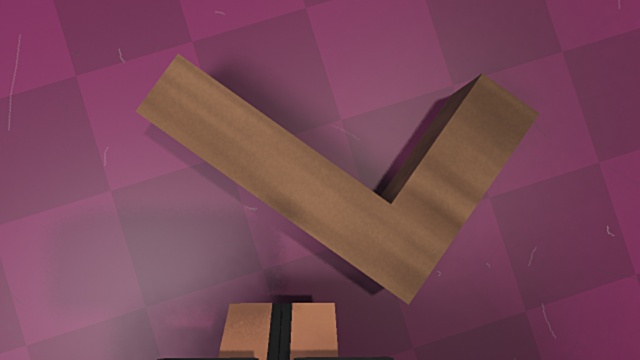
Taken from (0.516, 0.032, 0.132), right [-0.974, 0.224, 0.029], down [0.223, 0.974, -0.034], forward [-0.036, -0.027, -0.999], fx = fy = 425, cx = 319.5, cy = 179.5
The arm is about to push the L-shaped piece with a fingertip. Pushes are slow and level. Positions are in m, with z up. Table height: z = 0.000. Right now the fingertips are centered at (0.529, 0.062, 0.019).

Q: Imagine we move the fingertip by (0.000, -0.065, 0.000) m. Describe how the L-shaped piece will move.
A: It slides, and turns clockwise by about 30° (seen from above).

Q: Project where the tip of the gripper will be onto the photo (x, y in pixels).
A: (227, 72)

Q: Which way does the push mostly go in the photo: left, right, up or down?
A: up

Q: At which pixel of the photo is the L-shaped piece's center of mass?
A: (346, 174)

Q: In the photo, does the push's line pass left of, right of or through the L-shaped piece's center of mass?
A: Left of it

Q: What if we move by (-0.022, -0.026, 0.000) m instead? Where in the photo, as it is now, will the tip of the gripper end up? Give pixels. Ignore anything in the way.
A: (341, 201)
